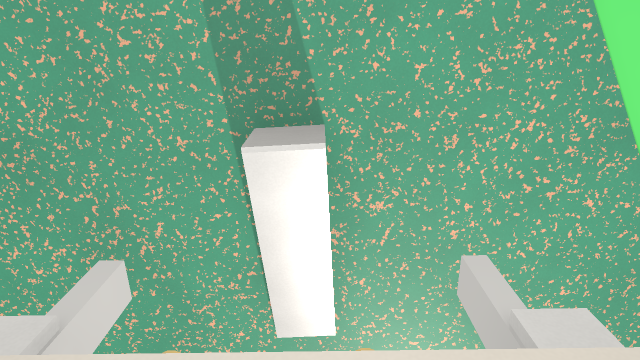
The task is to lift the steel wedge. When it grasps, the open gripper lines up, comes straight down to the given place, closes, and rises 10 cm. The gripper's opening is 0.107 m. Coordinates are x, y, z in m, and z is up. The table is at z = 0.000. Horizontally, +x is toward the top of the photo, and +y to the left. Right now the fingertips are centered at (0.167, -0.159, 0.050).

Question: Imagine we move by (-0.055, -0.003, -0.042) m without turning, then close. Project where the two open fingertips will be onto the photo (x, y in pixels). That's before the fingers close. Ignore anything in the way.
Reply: (195, 327) and (422, 324)

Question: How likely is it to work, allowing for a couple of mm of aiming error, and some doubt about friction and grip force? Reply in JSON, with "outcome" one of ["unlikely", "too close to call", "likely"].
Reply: {"outcome": "too close to call"}
